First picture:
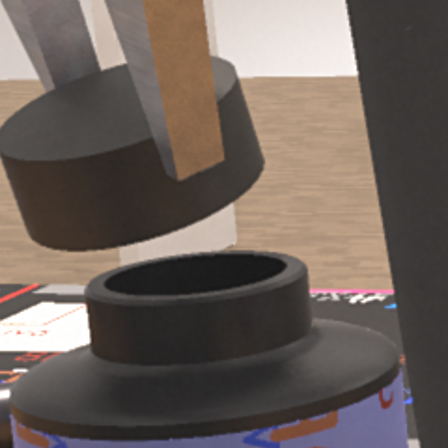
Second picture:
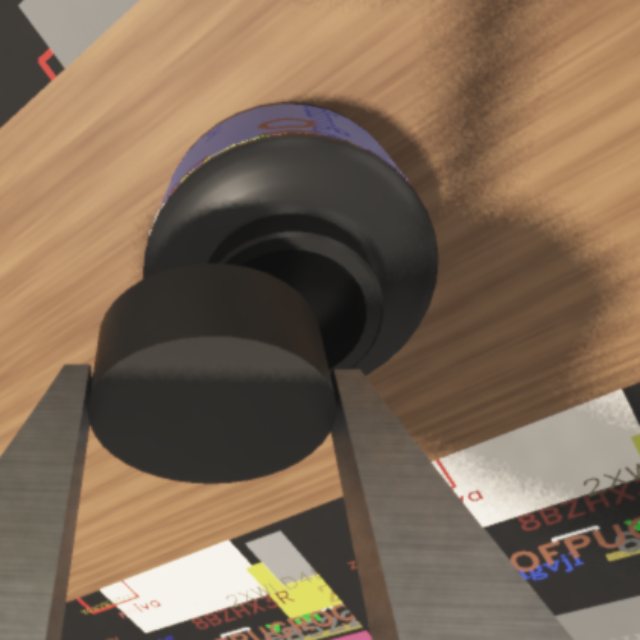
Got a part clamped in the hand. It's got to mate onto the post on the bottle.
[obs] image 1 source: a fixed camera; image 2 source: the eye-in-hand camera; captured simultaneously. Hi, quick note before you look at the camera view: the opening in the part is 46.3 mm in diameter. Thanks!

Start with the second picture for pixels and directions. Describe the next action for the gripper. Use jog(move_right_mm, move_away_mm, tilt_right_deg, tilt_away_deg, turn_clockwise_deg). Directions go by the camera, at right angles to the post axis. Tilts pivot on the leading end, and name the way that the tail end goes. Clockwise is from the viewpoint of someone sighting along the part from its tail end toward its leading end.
jog(18.7, 0.4, -4, -15, 0)
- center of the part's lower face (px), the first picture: x=146, y=194
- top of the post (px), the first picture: x=196, y=274
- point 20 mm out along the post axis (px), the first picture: x=185, y=177
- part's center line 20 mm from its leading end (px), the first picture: x=117, y=107
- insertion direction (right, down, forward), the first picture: [0.06, 0.97, 0.21]
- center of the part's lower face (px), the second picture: x=207, y=347
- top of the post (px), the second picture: x=287, y=319
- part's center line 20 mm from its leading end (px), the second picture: x=209, y=419
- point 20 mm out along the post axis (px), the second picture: x=292, y=364
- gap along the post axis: 14.2 mm
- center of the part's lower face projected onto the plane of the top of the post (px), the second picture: x=211, y=317
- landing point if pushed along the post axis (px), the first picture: x=154, y=261
